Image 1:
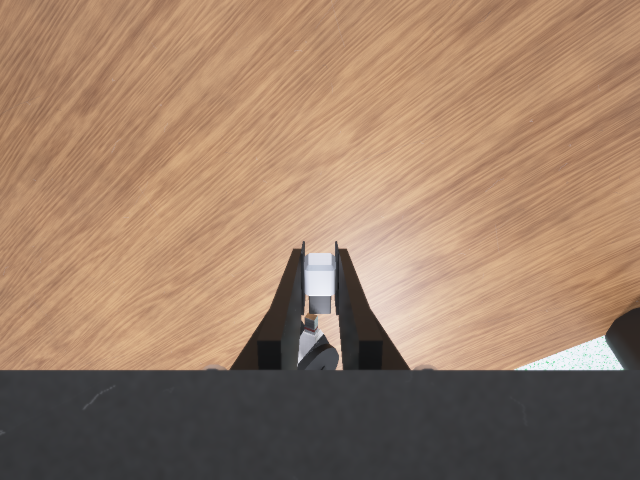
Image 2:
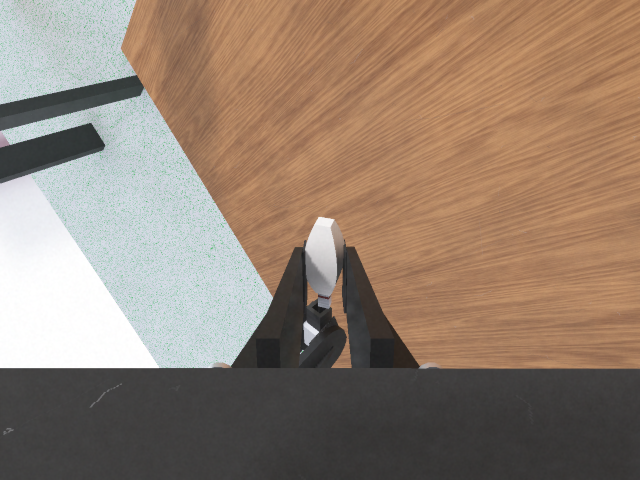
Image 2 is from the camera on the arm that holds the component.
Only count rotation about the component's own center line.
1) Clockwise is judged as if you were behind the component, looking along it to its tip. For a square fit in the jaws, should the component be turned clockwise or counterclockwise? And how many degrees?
Counterclockwise, 18°
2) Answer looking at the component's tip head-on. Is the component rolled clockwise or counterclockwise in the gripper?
Counterclockwise
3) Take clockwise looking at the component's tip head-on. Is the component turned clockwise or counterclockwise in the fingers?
Counterclockwise
